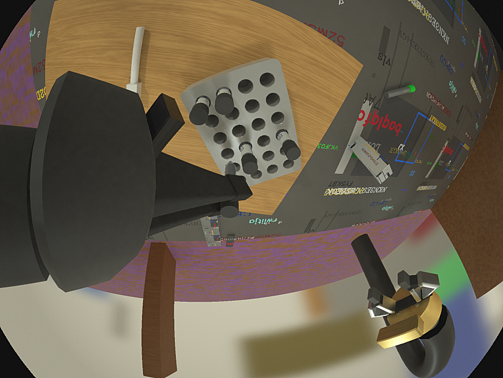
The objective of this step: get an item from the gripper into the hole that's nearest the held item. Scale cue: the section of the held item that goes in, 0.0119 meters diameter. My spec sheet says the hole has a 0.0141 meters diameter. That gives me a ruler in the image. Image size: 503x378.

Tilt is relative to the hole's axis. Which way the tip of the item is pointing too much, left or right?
It points too much to the right.

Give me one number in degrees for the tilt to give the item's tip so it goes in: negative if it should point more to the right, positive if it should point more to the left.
+4°

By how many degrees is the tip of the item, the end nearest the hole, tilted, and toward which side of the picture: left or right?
4° to the right

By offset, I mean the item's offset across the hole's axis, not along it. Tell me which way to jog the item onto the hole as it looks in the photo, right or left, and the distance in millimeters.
Left, 2.4 millimeters

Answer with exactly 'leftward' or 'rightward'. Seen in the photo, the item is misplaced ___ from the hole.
rightward

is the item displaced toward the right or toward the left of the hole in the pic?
toward the right

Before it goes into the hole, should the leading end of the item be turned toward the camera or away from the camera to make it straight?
toward

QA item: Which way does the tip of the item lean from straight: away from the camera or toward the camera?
The tip leans 2° away from the camera.

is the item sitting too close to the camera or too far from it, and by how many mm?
too far from the camera, 2.0 mm
